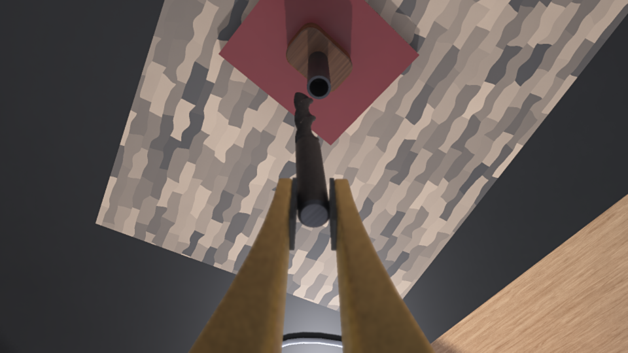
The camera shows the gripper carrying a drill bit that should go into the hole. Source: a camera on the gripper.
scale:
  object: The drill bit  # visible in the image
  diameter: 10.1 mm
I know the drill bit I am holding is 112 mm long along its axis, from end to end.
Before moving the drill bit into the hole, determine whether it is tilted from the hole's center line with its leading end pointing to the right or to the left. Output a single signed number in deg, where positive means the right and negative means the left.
-2.9
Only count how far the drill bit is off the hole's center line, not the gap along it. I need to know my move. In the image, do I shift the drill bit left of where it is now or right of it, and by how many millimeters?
Right of it, 8.2 mm
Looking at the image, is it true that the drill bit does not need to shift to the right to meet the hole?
No
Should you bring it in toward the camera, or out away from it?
In toward the camera
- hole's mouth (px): [318, 87]
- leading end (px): [303, 98]
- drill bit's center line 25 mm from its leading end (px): [304, 114]
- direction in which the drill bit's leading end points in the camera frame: [-0.06, -0.48, 0.88]
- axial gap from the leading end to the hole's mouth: 8.8 mm
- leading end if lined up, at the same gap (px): [319, 92]
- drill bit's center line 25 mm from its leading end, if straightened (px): [302, 115]
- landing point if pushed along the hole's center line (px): [303, 93]
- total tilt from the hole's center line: 2.9°
